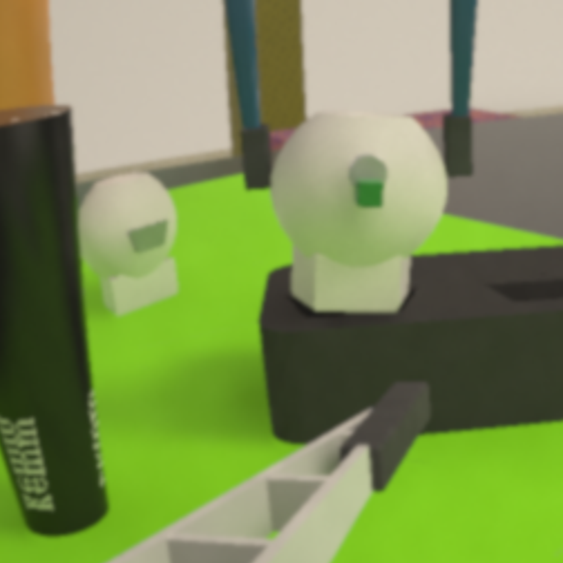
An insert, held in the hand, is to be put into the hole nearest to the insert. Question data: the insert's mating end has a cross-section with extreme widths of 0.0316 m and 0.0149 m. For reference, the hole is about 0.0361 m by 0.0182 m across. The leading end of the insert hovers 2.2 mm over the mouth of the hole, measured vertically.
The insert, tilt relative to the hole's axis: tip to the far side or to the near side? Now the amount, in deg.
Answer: near side, 3 degrees
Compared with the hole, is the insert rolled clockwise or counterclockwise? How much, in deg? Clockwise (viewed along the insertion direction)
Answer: counterclockwise, 5 degrees
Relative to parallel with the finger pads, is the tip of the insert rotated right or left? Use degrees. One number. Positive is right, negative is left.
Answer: -7
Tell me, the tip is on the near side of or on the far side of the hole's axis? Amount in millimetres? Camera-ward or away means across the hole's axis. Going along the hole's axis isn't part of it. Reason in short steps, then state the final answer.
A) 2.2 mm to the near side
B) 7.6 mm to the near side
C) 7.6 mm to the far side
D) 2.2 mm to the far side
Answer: Tip at (353, 303), hole at (353, 302)
Gap along the axis ≈ 2.2 mm
Pushed straight in, it lands at (353, 311)
Its miss has a component of 9.3 px to the near side
Scale that way ≈ 1.22 px/mm
Offset = 9.3 / 1.22 = 7.6 mm
Answer: B
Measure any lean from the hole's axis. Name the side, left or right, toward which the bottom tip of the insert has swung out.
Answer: left
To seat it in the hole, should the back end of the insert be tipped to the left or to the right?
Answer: left
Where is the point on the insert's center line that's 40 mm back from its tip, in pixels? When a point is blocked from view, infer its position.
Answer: (361, 150)
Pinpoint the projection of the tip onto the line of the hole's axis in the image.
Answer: (352, 294)
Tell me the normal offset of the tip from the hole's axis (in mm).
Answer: 7.6 mm
